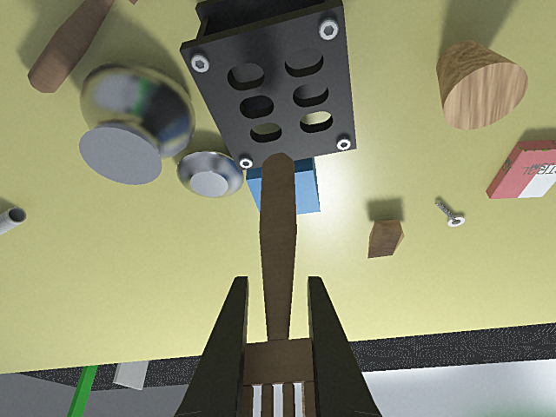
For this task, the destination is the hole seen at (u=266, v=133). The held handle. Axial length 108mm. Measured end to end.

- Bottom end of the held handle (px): (278, 158)
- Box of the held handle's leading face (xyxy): [268, 152, 287, 163]
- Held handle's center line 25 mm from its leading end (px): (278, 207)
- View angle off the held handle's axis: 43°
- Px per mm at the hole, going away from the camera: 1.9
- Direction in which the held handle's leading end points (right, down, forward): [0.00, -0.79, 0.62]
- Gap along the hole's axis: 16.1 mm
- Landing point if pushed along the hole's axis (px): (278, 132)
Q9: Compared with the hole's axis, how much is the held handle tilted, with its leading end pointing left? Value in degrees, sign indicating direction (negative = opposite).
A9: 0
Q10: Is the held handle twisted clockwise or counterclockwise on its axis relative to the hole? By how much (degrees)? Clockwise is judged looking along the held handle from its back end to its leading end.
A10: 3° counterclockwise
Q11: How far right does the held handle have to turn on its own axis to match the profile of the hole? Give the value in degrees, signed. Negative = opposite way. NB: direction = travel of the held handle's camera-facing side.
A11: +3
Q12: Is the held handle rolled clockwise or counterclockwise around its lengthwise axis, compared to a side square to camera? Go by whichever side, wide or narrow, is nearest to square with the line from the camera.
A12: Counterclockwise
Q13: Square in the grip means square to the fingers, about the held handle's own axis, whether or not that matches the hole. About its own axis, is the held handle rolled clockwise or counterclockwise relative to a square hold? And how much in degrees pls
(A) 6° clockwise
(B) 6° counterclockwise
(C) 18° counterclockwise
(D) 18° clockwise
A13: C
